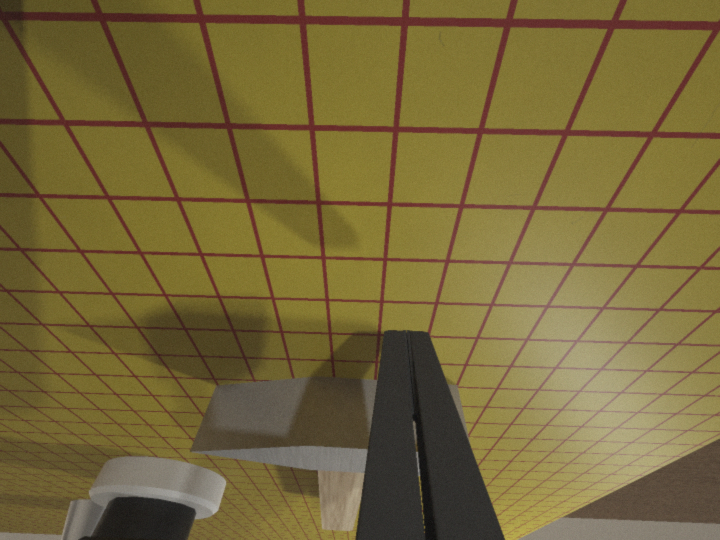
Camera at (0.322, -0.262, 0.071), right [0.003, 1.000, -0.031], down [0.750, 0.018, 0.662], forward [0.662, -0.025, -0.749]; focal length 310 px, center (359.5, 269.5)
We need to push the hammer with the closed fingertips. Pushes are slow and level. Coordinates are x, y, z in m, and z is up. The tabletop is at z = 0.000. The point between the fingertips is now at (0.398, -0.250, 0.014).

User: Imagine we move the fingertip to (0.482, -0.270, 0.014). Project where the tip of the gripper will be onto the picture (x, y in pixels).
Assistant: (346, 440)

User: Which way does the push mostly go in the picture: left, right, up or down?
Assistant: down

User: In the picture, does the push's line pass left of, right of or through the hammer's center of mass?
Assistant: Through it

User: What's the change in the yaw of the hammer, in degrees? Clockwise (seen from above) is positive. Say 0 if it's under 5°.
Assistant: 0

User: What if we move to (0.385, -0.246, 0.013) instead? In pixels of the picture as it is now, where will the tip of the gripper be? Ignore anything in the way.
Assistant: (423, 302)

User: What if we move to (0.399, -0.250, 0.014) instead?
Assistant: (405, 336)

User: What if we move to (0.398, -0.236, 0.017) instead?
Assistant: (453, 341)

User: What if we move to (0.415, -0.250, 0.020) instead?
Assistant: (401, 381)
